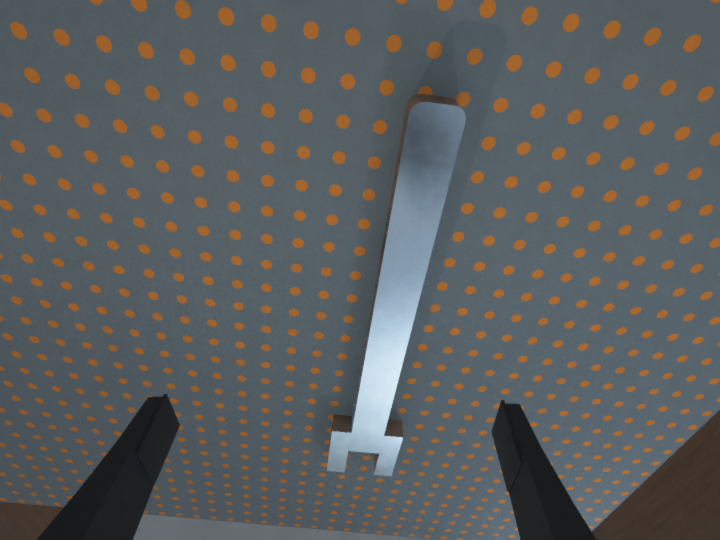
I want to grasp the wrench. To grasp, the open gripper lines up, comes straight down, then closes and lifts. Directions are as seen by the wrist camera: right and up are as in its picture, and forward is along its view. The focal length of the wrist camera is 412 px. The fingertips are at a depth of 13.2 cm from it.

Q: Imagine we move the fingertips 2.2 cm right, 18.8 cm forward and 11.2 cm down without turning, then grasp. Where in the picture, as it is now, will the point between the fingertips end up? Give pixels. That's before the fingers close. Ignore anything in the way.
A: (377, 472)

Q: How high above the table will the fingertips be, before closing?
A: 0.7 cm

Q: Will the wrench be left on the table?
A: Yes

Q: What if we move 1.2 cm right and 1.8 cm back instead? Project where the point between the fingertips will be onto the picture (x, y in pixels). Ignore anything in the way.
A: (372, 435)

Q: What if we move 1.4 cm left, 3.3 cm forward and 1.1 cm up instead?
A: (302, 357)
